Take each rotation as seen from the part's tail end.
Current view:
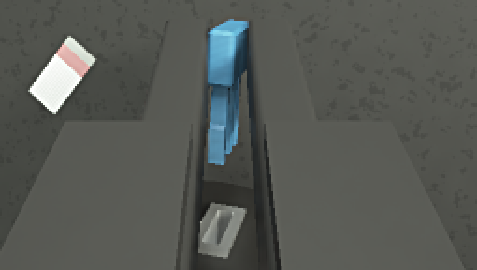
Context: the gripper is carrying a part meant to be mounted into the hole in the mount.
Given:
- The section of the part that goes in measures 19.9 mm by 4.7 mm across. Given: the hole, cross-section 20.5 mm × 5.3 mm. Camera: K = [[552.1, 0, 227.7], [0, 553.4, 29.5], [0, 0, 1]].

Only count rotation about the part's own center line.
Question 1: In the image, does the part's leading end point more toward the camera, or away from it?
away

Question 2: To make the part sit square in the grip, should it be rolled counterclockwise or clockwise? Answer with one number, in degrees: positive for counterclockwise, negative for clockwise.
13
